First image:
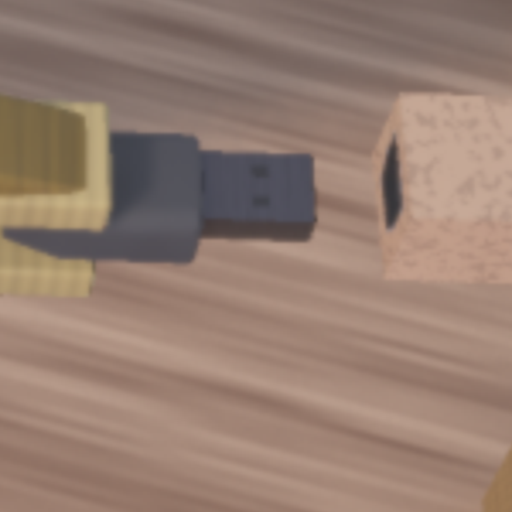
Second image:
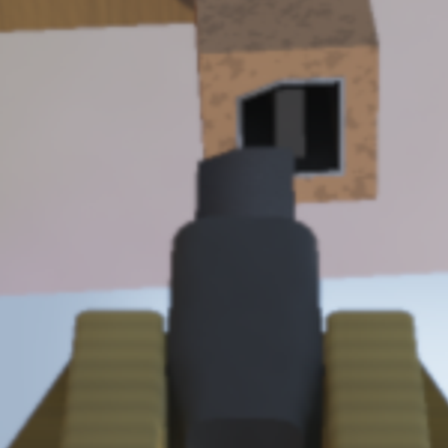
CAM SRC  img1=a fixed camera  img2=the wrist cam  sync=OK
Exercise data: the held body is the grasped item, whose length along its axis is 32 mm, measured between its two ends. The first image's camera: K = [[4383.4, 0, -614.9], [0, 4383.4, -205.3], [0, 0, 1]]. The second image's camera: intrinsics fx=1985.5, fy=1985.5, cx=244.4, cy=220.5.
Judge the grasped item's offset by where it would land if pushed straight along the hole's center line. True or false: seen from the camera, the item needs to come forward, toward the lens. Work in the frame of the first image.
True

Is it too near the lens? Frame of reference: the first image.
No

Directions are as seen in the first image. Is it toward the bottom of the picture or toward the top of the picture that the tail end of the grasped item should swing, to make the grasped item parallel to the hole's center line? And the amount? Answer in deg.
0°

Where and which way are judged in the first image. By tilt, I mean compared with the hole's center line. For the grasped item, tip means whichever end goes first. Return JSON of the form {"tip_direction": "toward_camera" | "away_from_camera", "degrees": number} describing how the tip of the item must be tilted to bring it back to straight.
{"tip_direction": "away_from_camera", "degrees": 3}

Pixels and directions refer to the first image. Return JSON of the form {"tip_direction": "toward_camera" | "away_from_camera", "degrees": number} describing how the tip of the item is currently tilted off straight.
{"tip_direction": "toward_camera", "degrees": 3}

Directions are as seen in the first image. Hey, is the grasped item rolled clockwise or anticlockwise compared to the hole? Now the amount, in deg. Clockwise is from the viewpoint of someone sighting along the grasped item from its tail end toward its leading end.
Clockwise, 1°

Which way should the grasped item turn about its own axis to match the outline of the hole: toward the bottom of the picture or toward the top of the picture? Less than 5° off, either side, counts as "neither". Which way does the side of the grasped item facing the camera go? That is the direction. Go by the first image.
neither

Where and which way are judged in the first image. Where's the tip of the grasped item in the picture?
[310, 203]

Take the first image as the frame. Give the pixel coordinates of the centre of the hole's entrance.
[392, 186]

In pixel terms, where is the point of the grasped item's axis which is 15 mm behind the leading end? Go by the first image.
[167, 198]

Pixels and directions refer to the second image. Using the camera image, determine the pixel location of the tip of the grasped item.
[244, 190]

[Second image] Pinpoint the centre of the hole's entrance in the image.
[290, 129]

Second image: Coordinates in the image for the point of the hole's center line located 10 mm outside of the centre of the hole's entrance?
[300, 201]

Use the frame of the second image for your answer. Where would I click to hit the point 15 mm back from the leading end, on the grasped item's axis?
[244, 307]

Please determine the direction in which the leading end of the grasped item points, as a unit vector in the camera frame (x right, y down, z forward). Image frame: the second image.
[0.00, -0.56, 0.83]

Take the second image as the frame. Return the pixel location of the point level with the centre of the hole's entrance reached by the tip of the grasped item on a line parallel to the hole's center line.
[239, 134]

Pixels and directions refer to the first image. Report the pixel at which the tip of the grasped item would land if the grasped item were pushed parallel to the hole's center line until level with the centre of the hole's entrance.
[384, 206]

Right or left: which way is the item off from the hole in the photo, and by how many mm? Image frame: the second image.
Left, 4.1 mm
